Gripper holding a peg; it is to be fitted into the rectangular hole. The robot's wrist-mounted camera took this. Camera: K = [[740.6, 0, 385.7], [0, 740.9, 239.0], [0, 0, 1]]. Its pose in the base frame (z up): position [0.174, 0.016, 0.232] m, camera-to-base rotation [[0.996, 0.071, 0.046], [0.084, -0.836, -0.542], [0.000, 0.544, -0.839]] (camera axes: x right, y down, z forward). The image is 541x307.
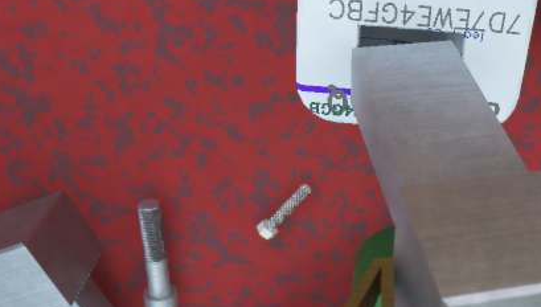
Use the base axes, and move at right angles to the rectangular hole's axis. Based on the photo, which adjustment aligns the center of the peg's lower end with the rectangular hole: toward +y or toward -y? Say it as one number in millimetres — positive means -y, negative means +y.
-0.5
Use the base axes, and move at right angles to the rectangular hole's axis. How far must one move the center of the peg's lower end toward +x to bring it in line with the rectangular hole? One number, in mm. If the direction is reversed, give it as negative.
2.3
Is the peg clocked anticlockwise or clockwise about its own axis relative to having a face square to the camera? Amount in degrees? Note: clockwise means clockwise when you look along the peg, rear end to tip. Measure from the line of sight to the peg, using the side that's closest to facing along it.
Clockwise, 25 deg
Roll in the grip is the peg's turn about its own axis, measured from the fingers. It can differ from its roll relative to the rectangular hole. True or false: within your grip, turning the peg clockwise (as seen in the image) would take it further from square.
True
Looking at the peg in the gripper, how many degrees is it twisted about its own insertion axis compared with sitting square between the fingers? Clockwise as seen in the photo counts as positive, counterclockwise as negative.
3°
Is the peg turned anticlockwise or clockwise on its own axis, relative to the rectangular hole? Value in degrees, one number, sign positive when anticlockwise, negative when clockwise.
3
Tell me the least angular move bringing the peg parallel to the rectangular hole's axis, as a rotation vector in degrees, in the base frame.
[-11, -15, 0]
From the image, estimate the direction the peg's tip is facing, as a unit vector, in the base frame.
[-0.25, 0.18, -0.95]
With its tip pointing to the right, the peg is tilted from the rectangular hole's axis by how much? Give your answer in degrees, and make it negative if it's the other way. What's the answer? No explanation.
-13
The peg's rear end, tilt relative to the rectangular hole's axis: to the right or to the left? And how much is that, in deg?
Right, 13 deg
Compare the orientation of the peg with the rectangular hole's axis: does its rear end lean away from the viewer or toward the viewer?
Away
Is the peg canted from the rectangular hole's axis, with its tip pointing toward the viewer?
Yes
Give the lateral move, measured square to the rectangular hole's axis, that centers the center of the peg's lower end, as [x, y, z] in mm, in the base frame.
[2.3, 0.5, 0.0]
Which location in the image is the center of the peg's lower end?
(400, 72)
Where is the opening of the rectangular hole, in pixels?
(408, 62)
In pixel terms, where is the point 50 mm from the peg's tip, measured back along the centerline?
(460, 200)
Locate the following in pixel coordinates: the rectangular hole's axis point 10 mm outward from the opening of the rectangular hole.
(409, 76)
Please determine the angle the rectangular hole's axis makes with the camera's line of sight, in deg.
20 deg
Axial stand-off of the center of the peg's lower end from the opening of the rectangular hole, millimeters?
6.0 mm
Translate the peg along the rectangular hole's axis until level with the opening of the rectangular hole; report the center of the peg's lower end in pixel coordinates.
(400, 63)
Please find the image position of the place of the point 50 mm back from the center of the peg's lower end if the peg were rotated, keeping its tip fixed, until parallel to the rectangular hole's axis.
(404, 161)
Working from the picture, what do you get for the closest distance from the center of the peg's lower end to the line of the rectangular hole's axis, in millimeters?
2.3 mm
